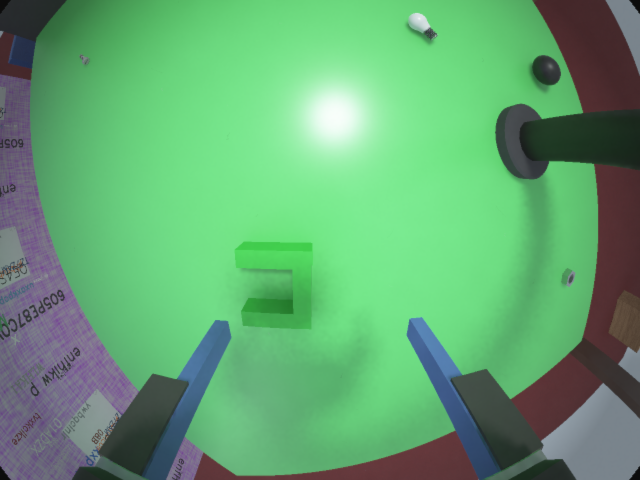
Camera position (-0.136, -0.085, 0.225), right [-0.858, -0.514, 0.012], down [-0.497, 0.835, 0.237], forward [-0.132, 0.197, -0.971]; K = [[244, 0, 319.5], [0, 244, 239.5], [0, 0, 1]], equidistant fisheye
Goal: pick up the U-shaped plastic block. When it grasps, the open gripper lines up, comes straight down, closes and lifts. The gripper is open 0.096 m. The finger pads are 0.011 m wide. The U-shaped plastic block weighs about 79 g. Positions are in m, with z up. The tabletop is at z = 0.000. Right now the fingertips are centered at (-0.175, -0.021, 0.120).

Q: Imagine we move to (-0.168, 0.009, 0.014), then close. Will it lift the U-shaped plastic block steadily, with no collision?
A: Yes
